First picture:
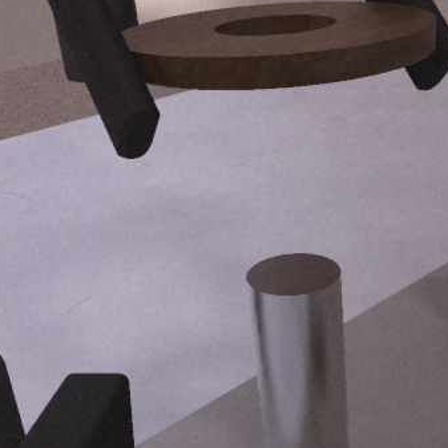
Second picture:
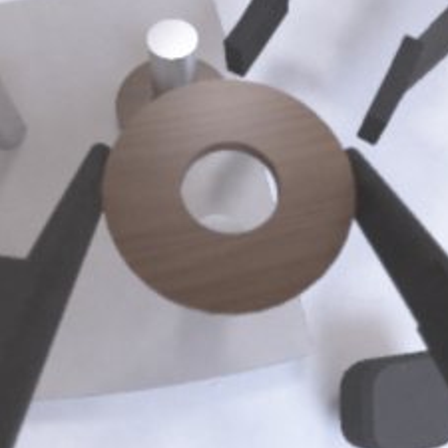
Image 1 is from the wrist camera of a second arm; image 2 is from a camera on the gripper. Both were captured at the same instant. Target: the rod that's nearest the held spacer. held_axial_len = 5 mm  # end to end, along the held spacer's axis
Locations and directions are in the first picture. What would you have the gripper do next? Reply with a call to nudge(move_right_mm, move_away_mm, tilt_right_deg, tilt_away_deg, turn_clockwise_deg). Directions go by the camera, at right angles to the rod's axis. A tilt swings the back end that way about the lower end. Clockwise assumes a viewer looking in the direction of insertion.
nudge(-0.3, 0.4, 0, 0, 0)
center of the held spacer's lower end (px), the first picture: (277, 52)
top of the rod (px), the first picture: (293, 273)
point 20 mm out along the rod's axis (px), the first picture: (285, 173)
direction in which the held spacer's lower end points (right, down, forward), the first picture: [0.06, 0.89, 0.45]
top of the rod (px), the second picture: (217, 244)
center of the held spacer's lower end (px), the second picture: (229, 193)
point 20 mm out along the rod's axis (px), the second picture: (222, 224)
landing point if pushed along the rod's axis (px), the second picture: (217, 242)
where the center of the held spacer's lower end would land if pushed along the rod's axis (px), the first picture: (295, 274)
